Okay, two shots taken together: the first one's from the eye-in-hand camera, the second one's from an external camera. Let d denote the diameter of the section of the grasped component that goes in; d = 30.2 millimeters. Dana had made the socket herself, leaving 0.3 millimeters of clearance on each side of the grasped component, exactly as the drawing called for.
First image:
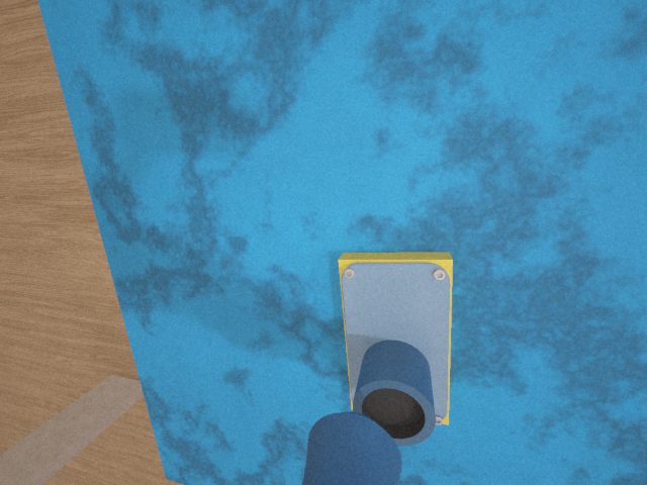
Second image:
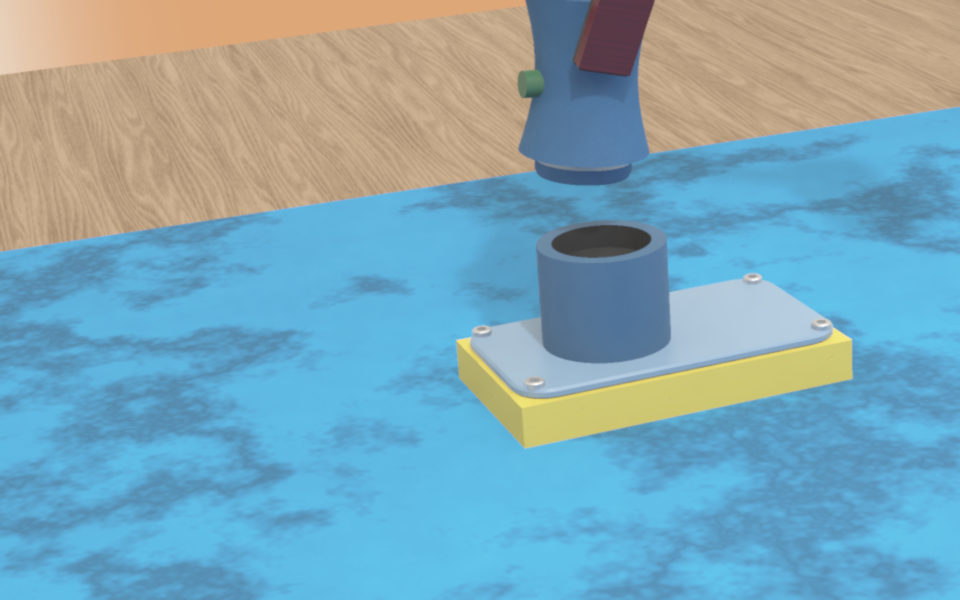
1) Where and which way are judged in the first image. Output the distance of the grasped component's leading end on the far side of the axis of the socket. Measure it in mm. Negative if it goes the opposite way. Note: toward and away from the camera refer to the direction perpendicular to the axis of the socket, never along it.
1.0

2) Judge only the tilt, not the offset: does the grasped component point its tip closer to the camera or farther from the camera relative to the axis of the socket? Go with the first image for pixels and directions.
Farther

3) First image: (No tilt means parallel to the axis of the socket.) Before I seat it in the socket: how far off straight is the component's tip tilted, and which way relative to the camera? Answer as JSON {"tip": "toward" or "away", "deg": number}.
{"tip": "away", "deg": 5}

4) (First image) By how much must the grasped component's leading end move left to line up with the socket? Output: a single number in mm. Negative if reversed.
-15.3

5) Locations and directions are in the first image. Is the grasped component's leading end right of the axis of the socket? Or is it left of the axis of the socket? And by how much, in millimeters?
Left, 15.3 mm
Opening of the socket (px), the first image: (392, 414)
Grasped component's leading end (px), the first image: (355, 439)
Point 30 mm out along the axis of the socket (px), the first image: (388, 478)
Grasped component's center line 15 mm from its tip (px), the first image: (349, 472)
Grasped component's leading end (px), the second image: (582, 172)
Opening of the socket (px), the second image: (601, 241)
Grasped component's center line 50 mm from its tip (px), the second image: (588, 13)
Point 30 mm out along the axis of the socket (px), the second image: (595, 146)
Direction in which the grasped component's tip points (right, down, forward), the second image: [-0.02, 0.94, 0.33]
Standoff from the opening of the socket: 17.6 mm
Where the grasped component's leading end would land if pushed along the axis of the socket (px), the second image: (586, 226)
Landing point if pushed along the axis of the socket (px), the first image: (361, 407)

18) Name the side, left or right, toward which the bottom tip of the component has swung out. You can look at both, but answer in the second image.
left

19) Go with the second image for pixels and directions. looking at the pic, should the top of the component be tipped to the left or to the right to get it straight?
left

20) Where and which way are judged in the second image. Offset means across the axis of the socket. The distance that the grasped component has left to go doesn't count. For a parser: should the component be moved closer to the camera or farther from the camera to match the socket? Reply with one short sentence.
It should be moved closer to the camera.

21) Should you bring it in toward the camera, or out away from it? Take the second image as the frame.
In toward the camera
